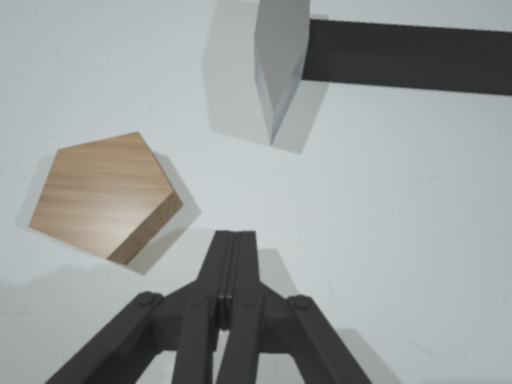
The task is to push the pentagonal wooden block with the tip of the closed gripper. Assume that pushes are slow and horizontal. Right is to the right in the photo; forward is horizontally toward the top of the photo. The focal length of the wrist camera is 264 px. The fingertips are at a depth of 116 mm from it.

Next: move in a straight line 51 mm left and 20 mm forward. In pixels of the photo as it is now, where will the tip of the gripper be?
(127, 202)

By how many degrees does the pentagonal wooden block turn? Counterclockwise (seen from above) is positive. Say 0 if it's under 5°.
0
